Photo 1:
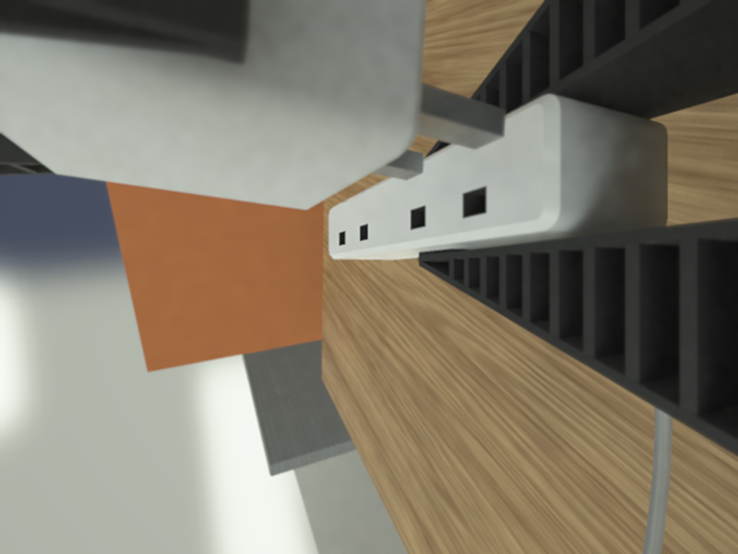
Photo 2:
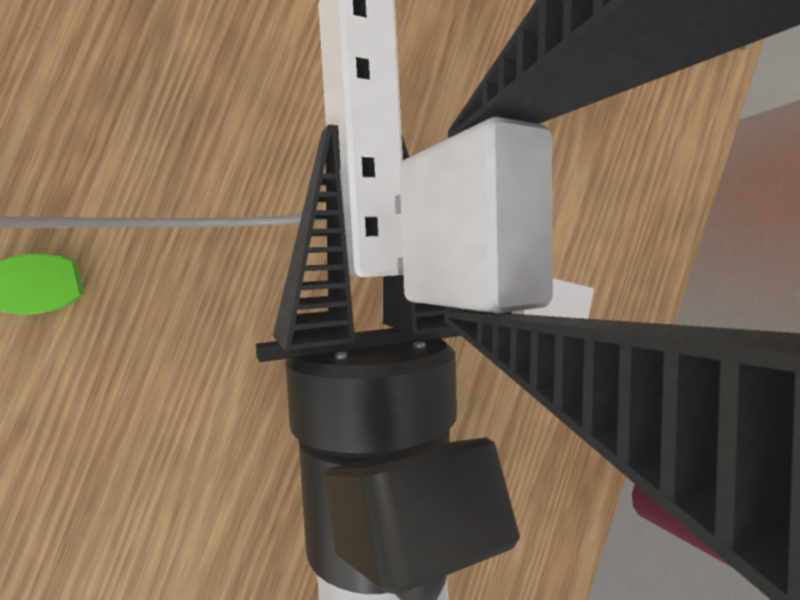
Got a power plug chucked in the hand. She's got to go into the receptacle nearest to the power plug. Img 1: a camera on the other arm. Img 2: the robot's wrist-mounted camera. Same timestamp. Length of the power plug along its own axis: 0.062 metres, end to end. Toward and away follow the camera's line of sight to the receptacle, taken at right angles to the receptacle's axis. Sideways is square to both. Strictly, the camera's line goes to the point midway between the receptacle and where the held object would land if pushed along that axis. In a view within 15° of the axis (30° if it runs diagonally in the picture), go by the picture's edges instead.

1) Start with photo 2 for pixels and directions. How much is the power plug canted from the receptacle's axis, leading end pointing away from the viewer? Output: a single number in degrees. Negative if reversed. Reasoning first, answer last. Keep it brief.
Leading end at (400, 235)
50 mm back along its center line: (490, 222)
If it were straight, that would be at (479, 217)
The difference has a component of 9.3 px away from the viewer
At about 3.24 px/mm, that's 9.3 / 3.24 = 2.9 mm
Its back end leans asin(2.9 / 50) = 3° that way, so its leading end points toward the viewer
So: -3
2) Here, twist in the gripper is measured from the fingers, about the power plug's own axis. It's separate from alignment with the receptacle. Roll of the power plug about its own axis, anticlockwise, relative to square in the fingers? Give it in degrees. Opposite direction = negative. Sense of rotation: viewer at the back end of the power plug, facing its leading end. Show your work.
Across its leading end, its midline runs from (399, 196) to (402, 274)
Square in the fingers, that would run from (401, 196) to (399, 274)
So it's rolled about 5° anticlockwise
So: 5
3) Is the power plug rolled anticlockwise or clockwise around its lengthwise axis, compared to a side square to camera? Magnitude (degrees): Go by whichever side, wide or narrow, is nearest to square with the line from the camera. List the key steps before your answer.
Across its leading end, its midline runs from (399, 196) to (402, 274)
Square to the camera, that would run from (394, 196) to (406, 273)
So it's rolled about 7° clockwise
So: 7 deg clockwise
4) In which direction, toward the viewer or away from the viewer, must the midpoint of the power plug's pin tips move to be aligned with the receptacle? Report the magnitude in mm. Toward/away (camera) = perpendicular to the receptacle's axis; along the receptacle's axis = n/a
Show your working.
Photo 2: leading end at (400, 235), receptacle at (370, 197)
Photo 1: leading end at (449, 152), receptacle at (442, 211)
Let g be the gap along the axis, d the offset away from photo 2's camera, and s the offset downward in photo 2
s ≈ 17.0 mm
In photo 2 it looks 3.6 mm out along the axis: 0.38 g + 0.91 d - 0.13 s = 3.6
In photo 1 it looks 0.0 mm out along the axis: 0.83 g + 0.27 d - 0.48 s = 0.0
Solving: g = 9.0 mm, d = 2.6 mm
So: 2.6 mm toward
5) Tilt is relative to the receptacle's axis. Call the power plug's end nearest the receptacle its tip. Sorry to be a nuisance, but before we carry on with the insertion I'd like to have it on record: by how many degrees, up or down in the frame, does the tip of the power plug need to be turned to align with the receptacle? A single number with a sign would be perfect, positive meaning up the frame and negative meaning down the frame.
-2°
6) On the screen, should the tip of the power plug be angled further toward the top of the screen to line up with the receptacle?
No
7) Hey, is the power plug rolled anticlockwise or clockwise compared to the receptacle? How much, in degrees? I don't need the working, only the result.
0 deg
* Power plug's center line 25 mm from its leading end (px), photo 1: (315, 119)
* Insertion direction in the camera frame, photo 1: [0.92, 0.00, 0.40]
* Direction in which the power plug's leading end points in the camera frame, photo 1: [0.91, 0.07, 0.42]
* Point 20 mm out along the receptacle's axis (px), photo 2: (390, 186)
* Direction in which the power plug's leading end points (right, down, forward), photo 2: [-0.47, -0.06, 0.88]
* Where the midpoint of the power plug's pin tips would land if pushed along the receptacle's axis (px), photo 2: (391, 237)
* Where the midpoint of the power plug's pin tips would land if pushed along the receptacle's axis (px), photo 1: (488, 158)
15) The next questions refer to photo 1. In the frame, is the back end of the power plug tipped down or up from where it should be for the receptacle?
up
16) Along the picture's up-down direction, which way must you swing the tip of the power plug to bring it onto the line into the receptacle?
Upward
